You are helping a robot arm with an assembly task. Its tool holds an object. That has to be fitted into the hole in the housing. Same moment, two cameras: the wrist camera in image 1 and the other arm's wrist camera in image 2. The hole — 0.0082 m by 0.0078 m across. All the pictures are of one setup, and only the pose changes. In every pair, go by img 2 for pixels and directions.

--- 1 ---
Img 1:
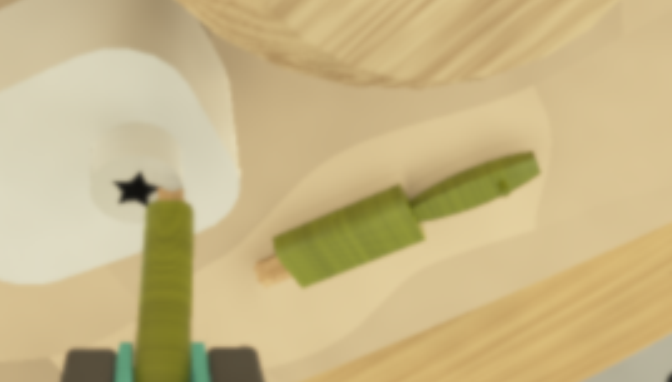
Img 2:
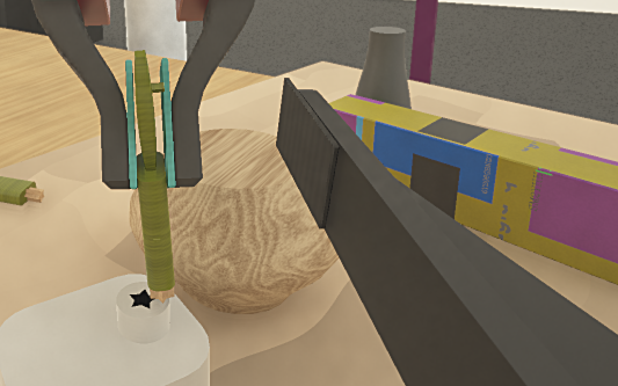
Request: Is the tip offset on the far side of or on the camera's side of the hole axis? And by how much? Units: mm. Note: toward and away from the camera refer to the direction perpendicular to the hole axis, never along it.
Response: Camera's side, 0.5 mm
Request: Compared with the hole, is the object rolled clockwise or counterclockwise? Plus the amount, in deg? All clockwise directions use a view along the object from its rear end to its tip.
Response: Clockwise, 26 degrees
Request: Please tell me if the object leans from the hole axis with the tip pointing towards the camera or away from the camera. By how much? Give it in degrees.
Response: Away, 1 degree

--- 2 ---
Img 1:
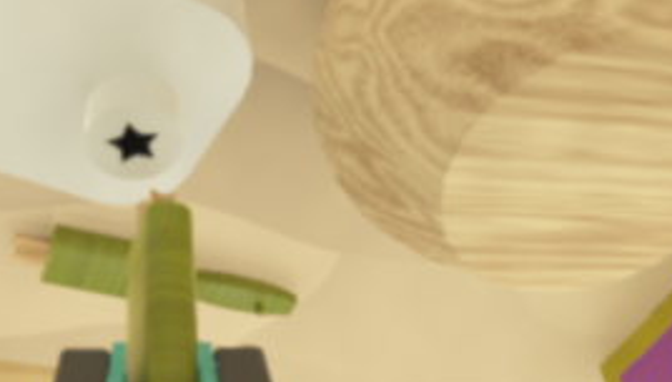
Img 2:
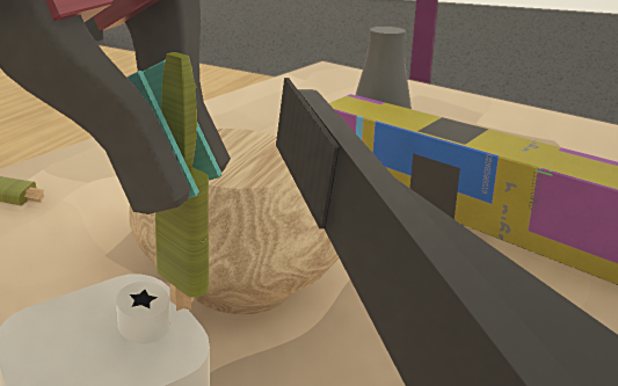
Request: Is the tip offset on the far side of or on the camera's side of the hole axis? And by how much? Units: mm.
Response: Camera's side, 3.5 mm
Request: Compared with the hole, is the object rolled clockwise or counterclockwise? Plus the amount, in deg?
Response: Counterclockwise, 12 degrees
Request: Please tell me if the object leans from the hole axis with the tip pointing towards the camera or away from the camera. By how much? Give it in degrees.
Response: 0 degrees

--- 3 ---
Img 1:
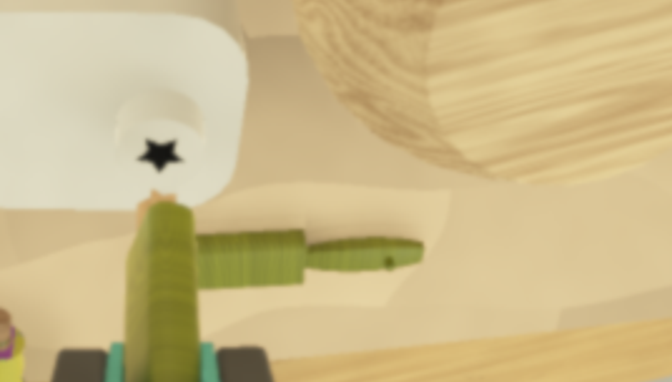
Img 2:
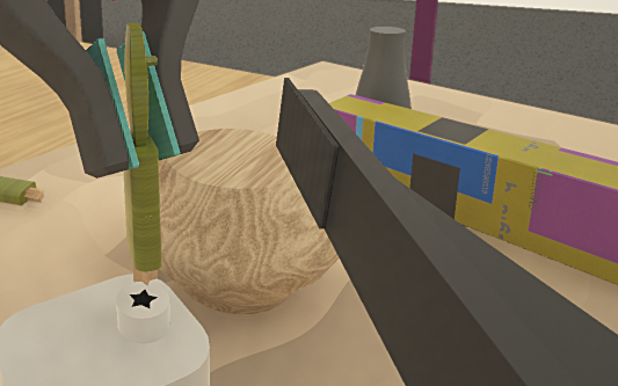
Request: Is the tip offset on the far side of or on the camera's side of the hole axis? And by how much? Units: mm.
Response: Camera's side, 2.3 mm
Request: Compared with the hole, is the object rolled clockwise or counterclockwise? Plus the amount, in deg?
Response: Clockwise, 15 degrees
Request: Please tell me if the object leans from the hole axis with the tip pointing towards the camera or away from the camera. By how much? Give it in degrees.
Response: 0 degrees

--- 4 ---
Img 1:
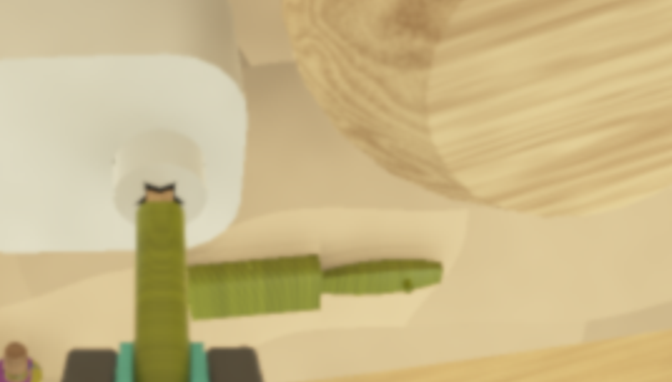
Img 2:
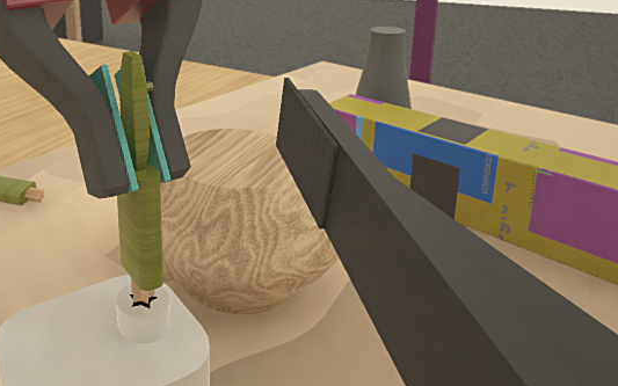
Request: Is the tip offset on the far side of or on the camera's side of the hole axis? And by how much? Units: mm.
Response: 0.0 mm
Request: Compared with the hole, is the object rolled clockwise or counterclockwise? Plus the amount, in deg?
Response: 0 degrees
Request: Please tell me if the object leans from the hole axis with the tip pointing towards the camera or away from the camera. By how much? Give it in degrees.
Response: 0 degrees
